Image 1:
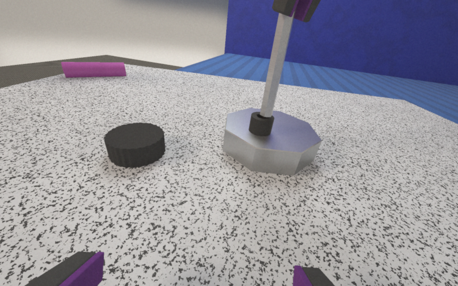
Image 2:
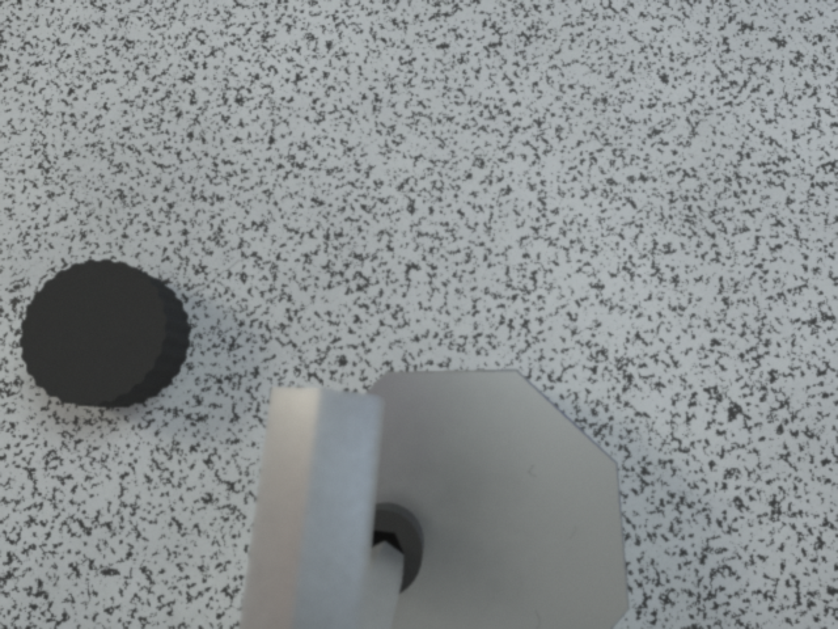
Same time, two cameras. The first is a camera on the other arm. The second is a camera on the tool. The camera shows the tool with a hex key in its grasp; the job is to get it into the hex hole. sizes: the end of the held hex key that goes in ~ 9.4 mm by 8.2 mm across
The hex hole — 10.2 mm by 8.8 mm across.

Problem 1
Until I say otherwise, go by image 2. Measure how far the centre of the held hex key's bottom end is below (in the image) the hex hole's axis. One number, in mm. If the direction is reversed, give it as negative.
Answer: 2.0

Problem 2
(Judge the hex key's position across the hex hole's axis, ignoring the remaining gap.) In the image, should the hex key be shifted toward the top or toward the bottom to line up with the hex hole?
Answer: Toward the top

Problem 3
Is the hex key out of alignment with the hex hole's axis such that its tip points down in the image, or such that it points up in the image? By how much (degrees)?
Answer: 1° down

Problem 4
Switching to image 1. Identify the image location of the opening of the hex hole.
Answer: [262, 116]

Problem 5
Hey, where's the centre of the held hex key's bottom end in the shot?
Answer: [265, 115]

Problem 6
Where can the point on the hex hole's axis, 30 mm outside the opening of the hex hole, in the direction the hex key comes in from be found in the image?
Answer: [271, 74]

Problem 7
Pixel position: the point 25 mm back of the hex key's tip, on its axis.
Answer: [273, 80]

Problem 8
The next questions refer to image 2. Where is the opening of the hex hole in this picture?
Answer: [380, 553]

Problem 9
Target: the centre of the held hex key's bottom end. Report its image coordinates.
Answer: [382, 565]

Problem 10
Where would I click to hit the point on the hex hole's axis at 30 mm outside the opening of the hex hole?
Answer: [361, 593]

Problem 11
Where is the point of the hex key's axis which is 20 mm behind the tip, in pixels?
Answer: [372, 589]

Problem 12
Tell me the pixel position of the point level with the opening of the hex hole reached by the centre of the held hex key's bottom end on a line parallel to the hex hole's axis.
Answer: [383, 564]

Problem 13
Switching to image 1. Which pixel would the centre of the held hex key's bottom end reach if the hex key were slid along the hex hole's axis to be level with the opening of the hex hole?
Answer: [265, 117]
